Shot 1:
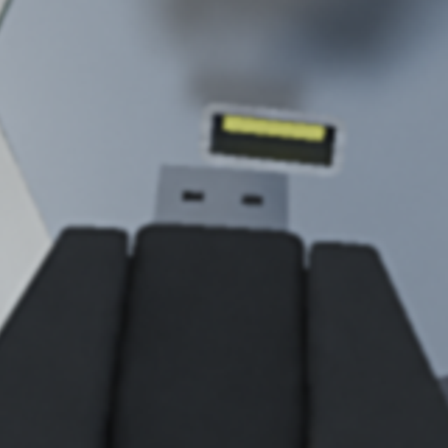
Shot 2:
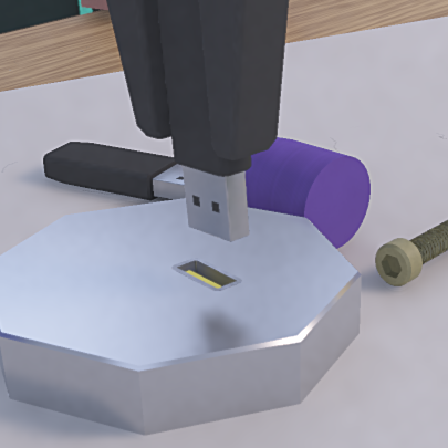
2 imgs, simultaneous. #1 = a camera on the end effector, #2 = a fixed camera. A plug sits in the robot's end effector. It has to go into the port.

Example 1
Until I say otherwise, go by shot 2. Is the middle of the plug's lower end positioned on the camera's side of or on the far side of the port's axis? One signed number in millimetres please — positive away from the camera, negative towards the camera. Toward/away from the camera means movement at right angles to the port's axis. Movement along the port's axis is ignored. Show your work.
Shot 2: leading end at (218, 231), port at (206, 274)
Shot 1: leading end at (223, 187), port at (272, 140)
Let g be the gap along the axis, d the offset away from shot 2's camera, and s the offset to the right in shot 2
s ≈ 2.6 mm
In shot 2 it looks 7.4 mm out along the axis: 0.9 g + 0.43 d = 7.4
In shot 1 it looks -3.8 mm across the axis (right is positive): 0.82 d - 0.57 s = -3.8
Solving: g = 9.6 mm, d = -2.8 mm
Answer: -2.8

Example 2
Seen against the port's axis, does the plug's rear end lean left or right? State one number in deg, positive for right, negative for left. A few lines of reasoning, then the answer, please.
Leading end at (218, 231)
30 mm back along its center line: (202, 57)
If it were straight, that would be at (210, 60)
The difference has a component of 7.7 px left
At about 6.13 px/mm, that's 7.7 / 6.13 = 1.3 mm
Its rear end leans asin(1.3 / 30) = 2° that way, so its leading end points right
Answer: -2

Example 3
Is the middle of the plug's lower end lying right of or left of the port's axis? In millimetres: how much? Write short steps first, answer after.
Leading end at (218, 231), port at (206, 274)
Gap along the axis ≈ 9.6 mm
Pushed straight in, it lands at (220, 280)
Its miss has a component of 14.2 px right
Scale that way ≈ 5.44 px/mm
Offset = 14.2 / 5.44 = 2.6 mm
Answer: right, 2.6 mm

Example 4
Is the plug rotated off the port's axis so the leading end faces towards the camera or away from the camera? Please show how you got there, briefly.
If it were straight, the plug would be seen about 66° from end-on
It's seen about 70° from end-on
Its rear end leans 70 - 66 = 4° away from the camera, so its leading end points towards the camera
Answer: towards
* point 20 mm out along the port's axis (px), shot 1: (254, 248)
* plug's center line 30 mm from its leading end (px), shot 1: (211, 382)
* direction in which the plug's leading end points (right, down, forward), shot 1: [0.01, -0.54, 0.84]
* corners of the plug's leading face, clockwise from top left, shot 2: (187, 227), (207, 220), (250, 235), (230, 242)
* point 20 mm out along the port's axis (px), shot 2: (200, 170)
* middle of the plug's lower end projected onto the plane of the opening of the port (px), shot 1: (233, 138)

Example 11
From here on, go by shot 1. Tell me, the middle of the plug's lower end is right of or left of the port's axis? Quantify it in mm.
left, 3.8 mm

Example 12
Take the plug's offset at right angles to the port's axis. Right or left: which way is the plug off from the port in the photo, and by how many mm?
Left, 3.8 mm
